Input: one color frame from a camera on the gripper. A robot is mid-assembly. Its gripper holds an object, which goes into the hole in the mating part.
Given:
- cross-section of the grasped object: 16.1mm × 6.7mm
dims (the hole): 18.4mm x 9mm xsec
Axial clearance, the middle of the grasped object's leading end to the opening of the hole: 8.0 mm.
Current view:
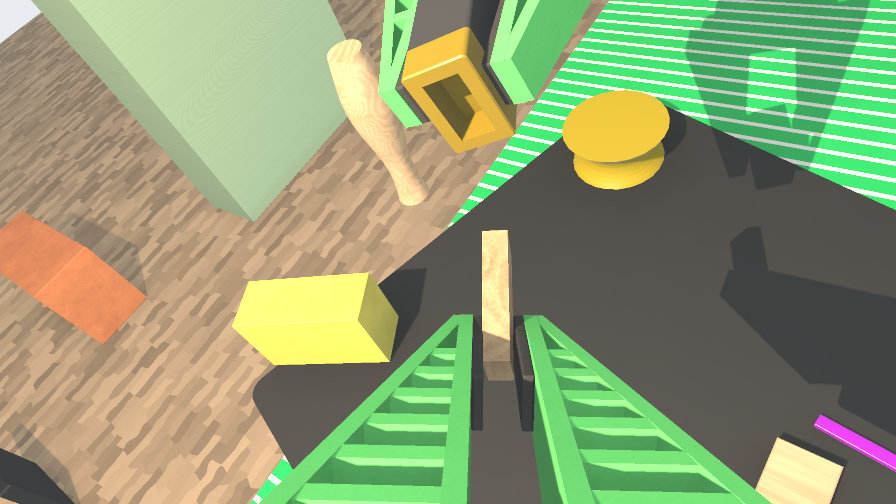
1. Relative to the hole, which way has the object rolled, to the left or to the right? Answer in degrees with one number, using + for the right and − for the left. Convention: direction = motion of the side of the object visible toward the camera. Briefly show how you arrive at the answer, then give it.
Across its tip, its midline runs from (485, 245) to (509, 244)
Matched to the hole, that would run from (486, 247) to (508, 242)
So it's rolled about 21° to the right
Final answer: 21
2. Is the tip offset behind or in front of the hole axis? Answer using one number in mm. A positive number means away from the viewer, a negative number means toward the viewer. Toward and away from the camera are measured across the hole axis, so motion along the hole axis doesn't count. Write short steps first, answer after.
Tip at (497, 244), hole at (460, 109)
Gap along the axis ≈ 8.0 mm
Pushed straight in, it lands at (498, 221)
Its miss has a component of 107.2 px away from the viewer
Scale that way ≈ 2.6 px/mm
Offset = 107.2 / 2.6 = 41.2 mm
Final answer: 41.2
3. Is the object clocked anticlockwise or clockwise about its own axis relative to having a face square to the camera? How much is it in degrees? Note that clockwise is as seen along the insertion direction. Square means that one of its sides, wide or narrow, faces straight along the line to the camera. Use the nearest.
Anticlockwise, 5°
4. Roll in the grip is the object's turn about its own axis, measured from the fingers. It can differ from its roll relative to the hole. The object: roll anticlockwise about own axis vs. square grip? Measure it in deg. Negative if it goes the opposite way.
7
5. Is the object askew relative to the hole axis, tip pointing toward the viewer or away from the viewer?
Toward
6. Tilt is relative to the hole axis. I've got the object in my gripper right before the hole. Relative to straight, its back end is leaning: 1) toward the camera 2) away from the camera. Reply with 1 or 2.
2
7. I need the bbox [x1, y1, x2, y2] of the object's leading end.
[482, 229, 511, 258]
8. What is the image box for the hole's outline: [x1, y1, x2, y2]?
[422, 73, 496, 141]
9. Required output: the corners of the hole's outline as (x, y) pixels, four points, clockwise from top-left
(422, 87), (458, 73), (496, 130), (462, 141)
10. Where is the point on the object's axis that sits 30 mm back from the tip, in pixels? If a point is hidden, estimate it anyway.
(498, 349)
